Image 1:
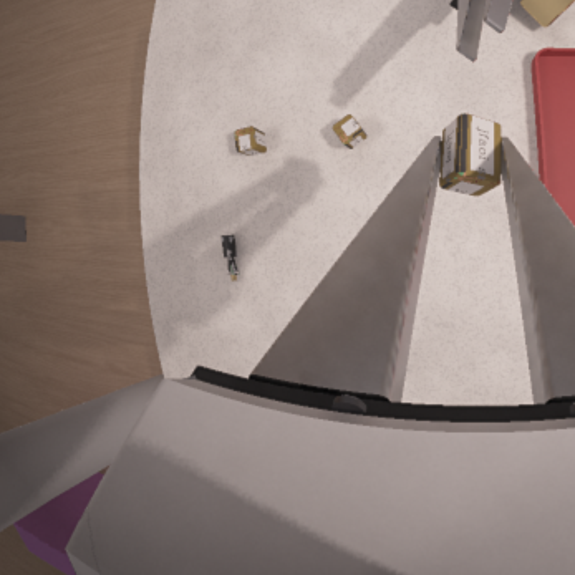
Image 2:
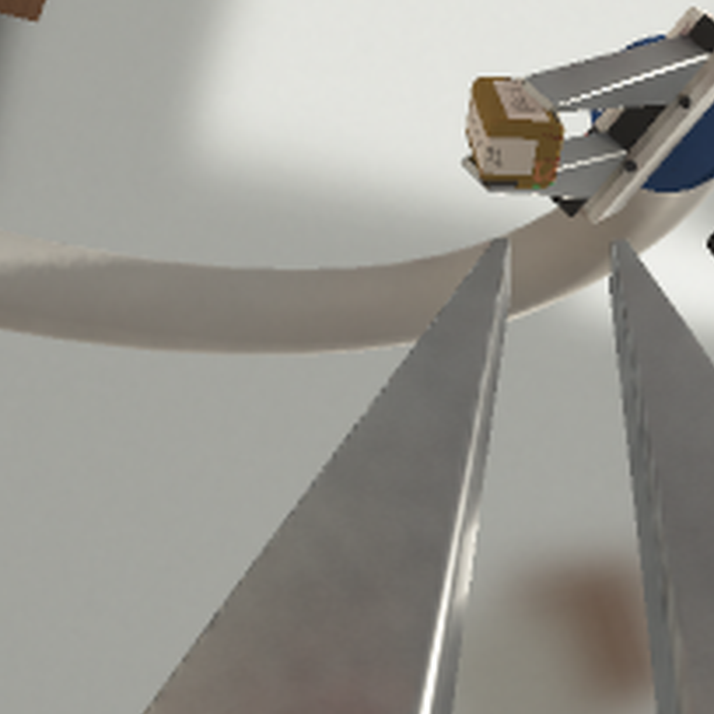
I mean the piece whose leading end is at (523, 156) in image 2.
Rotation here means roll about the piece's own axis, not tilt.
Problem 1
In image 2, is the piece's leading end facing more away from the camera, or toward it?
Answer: Toward
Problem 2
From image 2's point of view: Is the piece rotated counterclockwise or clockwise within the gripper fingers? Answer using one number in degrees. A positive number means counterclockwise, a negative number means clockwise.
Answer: +29
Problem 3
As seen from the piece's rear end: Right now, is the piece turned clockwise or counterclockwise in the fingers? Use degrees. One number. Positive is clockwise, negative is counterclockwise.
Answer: +29
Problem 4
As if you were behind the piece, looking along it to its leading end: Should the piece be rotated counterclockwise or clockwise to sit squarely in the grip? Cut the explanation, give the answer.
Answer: Counterclockwise
